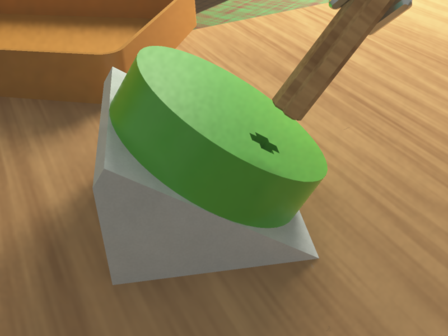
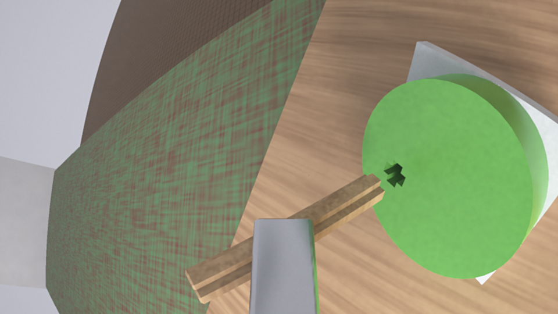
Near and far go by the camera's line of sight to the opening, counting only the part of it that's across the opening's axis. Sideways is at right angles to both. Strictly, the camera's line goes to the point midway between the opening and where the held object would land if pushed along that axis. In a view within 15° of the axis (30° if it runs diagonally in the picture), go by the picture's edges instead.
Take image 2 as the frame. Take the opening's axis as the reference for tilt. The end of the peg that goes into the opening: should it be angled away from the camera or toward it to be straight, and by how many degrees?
Away from the camera, 2°
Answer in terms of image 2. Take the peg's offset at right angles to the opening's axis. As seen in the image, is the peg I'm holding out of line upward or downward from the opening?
downward
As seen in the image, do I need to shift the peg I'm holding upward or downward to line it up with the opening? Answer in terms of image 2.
upward
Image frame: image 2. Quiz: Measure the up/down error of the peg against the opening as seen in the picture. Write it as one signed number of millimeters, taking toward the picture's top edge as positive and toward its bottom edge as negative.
-0.8 mm
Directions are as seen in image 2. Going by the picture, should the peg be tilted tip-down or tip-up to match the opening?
tip-down
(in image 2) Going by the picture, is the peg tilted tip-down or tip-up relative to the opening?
tip-up
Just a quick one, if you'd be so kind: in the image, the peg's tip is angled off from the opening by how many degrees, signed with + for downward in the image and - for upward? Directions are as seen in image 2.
-5°
